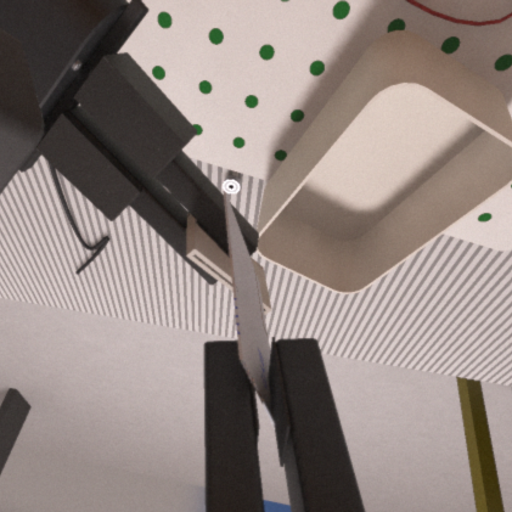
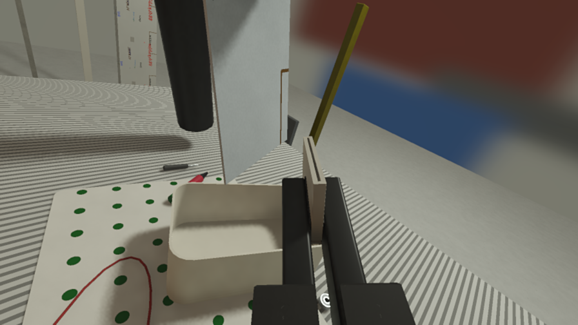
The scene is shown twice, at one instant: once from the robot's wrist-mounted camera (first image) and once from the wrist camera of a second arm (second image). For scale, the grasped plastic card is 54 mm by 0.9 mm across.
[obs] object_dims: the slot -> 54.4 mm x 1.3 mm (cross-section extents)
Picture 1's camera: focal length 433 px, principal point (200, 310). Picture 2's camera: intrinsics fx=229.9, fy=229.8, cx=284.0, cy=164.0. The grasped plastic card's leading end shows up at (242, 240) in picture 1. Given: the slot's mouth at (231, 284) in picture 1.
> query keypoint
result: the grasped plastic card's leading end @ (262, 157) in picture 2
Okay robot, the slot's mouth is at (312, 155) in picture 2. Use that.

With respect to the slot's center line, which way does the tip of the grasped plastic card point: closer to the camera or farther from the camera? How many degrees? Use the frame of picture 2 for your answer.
2 deg closer
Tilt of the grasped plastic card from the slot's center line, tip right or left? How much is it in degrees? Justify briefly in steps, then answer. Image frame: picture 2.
Tip at (262, 157)
50 mm back along its center line: (258, 33)
If it were straight, that would be at (253, 32)
The difference has a component of 4.8 px right
At about 2.75 px/mm, that's 4.8 / 2.75 = 1.7 mm
Its tail end leans asin(1.7 / 50) = 2° that way, so its tip points left
So: 2 deg left
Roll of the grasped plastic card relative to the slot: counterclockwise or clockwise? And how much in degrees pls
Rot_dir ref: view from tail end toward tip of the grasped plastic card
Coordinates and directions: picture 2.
25 deg clockwise
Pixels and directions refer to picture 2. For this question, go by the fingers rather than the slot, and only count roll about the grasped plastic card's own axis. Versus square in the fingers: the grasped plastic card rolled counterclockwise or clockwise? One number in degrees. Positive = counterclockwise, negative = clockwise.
18
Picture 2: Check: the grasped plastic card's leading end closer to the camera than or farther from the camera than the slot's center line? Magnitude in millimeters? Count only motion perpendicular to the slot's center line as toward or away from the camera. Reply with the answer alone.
22.7 mm closer
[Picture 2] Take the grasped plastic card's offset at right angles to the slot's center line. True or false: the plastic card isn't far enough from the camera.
True
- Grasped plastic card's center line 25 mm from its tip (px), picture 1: (248, 277)
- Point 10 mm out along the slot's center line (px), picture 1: (233, 297)
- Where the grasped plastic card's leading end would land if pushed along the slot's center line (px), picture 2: (263, 176)
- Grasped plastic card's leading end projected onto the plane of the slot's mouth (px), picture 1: (241, 228)
